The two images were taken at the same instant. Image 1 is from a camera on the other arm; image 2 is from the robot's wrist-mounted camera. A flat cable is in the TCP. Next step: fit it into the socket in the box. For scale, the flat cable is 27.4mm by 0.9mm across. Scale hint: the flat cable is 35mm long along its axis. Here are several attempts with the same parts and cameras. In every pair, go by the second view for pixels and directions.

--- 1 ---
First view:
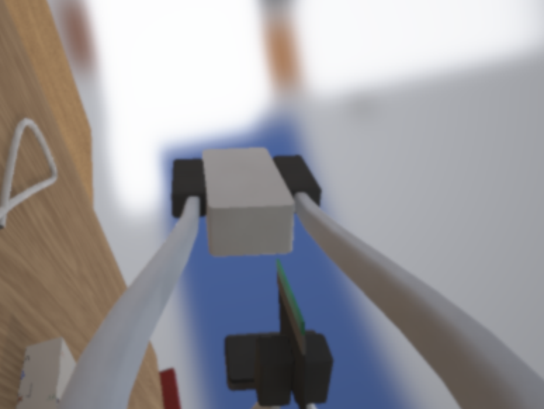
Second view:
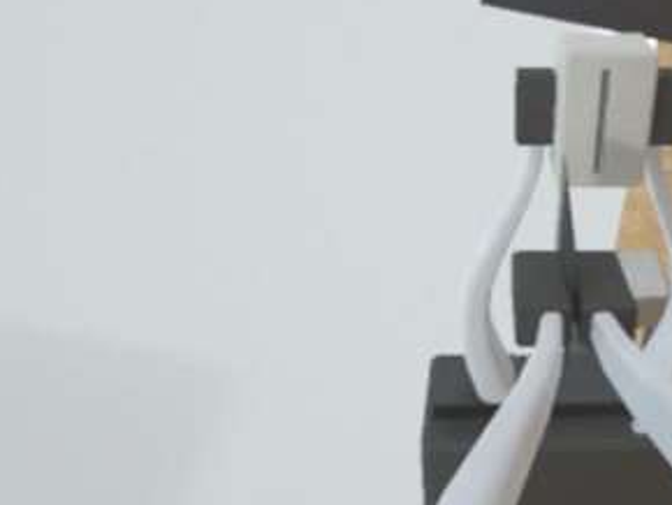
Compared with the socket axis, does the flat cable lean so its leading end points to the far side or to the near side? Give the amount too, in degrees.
5 degrees to the near side
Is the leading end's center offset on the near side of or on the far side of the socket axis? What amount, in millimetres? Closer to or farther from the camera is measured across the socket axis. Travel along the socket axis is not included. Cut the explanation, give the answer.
8.7 mm to the far side
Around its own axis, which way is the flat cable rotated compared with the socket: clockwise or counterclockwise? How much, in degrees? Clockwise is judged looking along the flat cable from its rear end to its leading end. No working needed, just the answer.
0 degrees
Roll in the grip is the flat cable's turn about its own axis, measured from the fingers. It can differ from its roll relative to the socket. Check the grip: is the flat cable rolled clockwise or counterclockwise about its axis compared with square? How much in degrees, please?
0 degrees
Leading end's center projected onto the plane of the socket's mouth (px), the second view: (553, 171)

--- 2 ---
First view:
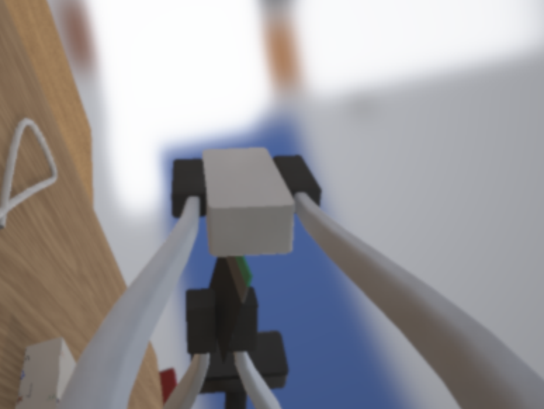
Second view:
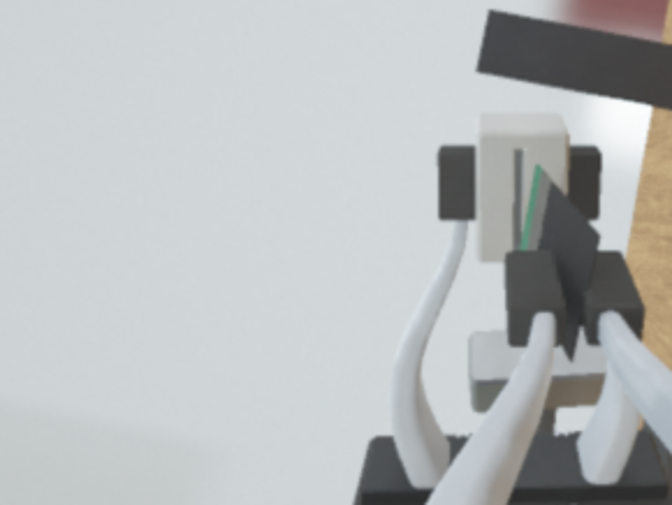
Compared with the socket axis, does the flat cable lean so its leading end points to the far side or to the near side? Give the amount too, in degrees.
2 degrees to the near side
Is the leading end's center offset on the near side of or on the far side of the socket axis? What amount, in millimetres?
1.1 mm to the near side
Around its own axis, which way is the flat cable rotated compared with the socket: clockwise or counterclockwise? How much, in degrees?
8 degrees clockwise
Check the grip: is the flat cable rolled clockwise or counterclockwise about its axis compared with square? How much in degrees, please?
9 degrees clockwise
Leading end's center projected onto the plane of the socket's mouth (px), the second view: (524, 196)
